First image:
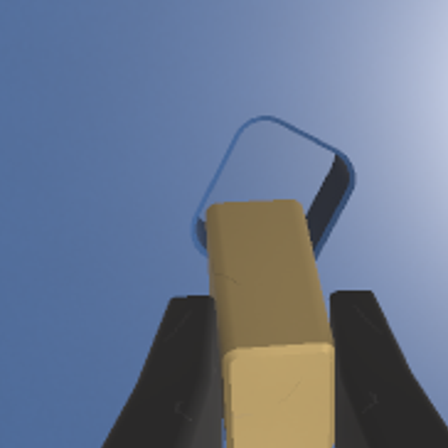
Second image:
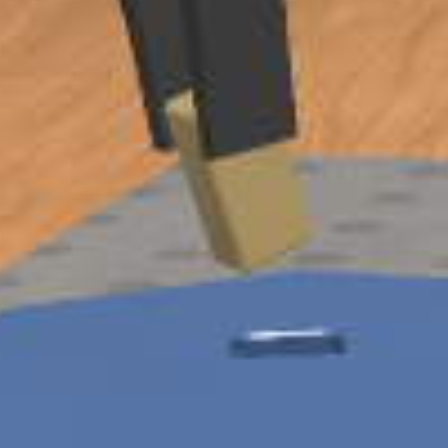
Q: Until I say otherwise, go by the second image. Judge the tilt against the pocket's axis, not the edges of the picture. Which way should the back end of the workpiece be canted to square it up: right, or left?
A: It should be canted right.

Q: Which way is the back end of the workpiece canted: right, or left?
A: It's canted left.

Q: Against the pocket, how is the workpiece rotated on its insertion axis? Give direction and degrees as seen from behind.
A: Anticlockwise 30°

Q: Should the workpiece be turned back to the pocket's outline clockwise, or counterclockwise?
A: clockwise

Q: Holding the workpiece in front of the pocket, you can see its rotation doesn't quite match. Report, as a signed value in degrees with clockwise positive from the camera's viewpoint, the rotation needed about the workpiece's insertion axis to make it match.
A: +30 degrees

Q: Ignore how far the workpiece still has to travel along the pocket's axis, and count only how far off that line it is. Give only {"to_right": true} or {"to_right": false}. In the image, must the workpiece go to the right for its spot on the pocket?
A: {"to_right": true}

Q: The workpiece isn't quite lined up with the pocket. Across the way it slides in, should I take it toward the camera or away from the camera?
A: toward

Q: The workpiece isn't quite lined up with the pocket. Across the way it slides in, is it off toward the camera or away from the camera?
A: away

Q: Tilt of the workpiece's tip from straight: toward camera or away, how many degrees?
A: Away, 10°

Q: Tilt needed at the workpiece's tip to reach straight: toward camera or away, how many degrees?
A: Toward, 10°
